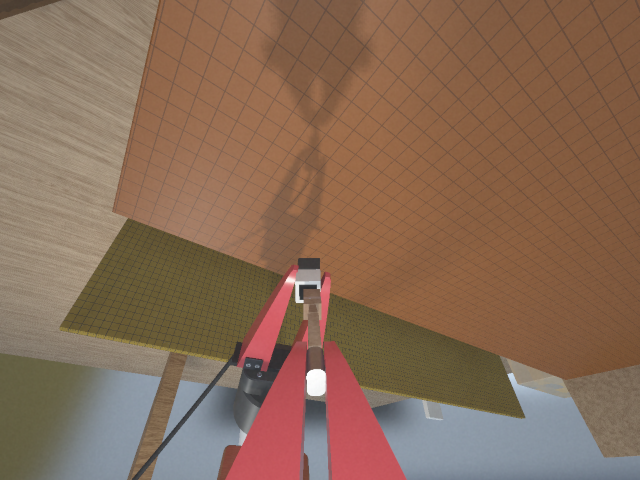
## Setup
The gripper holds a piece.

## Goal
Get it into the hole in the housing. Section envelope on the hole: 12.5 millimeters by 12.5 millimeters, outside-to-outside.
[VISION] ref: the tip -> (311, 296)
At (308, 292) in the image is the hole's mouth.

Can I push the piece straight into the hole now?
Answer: Not yet. Tilt the piece's rear end 5° to the far side, pivoting on its tip. Move the piece 2.7 mm left and 3.8 mm to the far side. Then slide it straight in.
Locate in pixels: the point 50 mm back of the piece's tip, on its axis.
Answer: (313, 339)
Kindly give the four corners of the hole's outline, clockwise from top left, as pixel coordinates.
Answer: (299, 285), (316, 284), (316, 299), (299, 299)
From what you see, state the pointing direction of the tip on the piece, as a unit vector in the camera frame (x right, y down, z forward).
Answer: [-0.05, -0.27, 0.96]
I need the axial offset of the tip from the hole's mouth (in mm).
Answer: 11.2 mm
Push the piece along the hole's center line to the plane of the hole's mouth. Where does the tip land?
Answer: (311, 287)
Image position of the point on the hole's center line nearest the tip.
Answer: (307, 300)
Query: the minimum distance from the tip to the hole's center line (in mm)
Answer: 4.7 mm
